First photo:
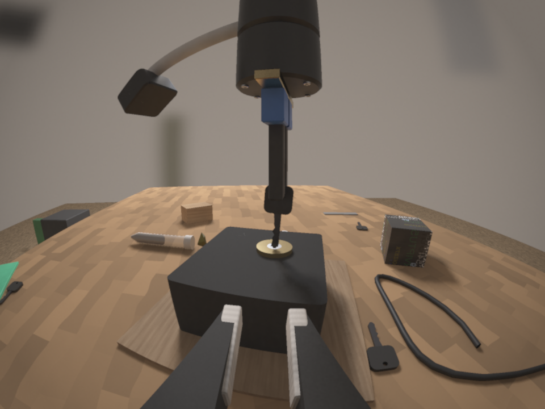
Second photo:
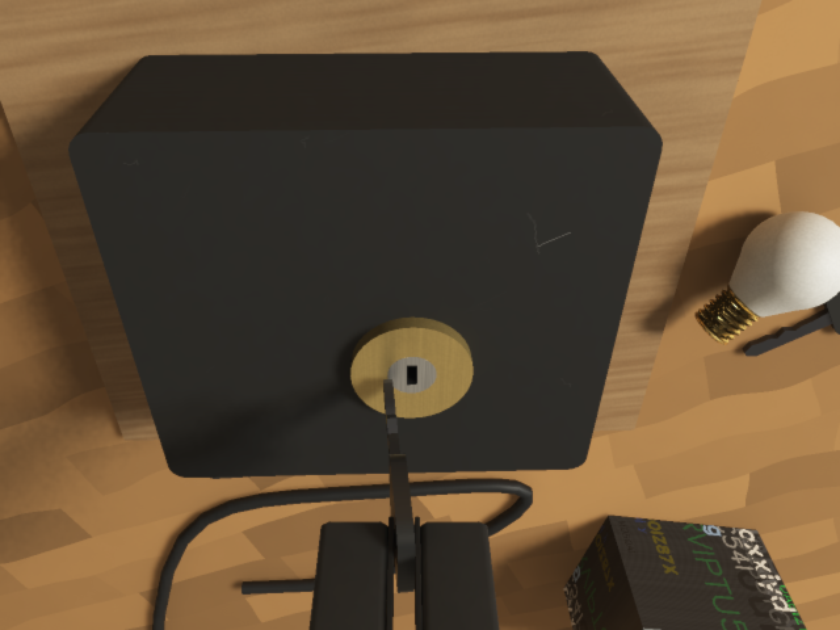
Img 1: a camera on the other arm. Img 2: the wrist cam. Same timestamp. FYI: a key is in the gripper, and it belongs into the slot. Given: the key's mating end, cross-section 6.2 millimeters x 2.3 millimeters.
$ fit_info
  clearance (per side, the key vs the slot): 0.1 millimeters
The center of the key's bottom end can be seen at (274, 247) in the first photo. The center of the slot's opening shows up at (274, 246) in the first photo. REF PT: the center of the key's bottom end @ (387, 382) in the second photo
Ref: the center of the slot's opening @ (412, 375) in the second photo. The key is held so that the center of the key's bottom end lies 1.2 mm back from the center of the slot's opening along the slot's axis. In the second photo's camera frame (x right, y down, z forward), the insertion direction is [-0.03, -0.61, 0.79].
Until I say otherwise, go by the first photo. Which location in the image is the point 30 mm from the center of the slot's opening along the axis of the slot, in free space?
(275, 211)
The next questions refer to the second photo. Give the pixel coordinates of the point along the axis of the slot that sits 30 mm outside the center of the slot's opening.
(417, 470)
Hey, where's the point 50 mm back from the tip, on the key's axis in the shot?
(405, 568)
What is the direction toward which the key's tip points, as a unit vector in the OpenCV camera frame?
[-0.09, -0.65, 0.76]
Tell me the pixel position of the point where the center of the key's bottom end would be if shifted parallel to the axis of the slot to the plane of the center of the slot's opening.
(387, 378)
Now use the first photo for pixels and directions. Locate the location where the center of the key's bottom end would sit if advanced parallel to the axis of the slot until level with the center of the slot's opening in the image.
(274, 249)
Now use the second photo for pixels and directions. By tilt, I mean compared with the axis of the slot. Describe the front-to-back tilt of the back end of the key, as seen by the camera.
Leaning away from the camera
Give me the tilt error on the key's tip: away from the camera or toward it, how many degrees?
Toward the camera, 3°
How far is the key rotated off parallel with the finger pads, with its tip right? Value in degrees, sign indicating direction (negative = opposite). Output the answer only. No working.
-5
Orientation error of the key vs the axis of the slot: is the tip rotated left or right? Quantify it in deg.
left, 3 degrees
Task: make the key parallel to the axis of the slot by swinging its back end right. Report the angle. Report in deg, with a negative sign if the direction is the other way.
-3
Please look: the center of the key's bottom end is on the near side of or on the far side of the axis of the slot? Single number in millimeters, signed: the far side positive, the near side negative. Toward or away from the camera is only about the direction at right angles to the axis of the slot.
0.9
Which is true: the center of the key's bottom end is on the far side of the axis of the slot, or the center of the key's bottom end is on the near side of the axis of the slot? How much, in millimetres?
far side, 0.9 mm
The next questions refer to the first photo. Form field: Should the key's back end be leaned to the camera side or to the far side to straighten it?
The back end should be leaned 3° to the camera side.
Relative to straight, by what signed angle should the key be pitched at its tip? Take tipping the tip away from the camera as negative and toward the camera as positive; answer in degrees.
-3°
